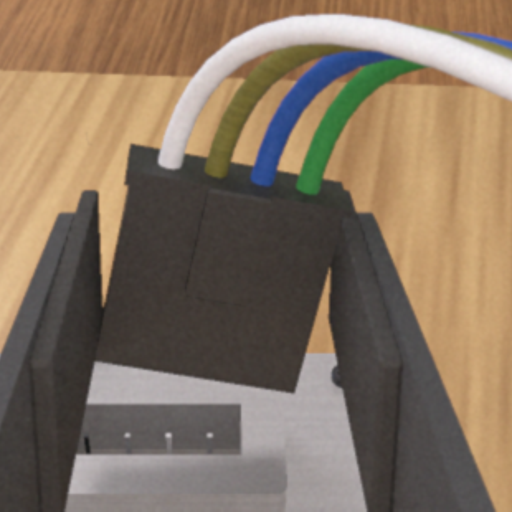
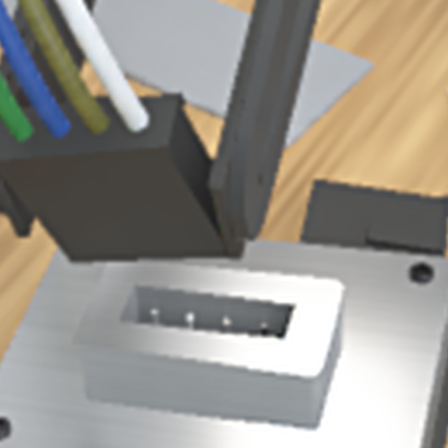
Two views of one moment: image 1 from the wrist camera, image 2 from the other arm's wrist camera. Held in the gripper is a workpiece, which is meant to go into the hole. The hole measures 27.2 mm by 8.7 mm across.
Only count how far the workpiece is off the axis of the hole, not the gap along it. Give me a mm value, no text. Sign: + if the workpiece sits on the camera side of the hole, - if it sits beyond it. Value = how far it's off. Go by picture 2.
-2.2
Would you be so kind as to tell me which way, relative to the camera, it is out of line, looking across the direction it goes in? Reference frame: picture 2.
Away from the camera
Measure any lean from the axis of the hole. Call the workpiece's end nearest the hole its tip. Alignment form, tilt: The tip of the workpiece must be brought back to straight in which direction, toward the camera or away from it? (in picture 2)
The tip must be brought back 12.2° toward the camera.
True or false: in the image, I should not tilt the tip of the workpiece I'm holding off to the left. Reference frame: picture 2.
False
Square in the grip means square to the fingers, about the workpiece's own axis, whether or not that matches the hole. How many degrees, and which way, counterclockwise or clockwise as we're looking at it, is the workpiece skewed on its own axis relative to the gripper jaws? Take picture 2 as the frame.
1.8 degrees counterclockwise
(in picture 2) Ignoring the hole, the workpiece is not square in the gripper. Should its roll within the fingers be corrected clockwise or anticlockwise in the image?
Clockwise
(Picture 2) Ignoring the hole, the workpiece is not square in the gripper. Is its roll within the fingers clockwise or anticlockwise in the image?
Anticlockwise
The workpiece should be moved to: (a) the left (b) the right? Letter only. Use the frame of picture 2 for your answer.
b
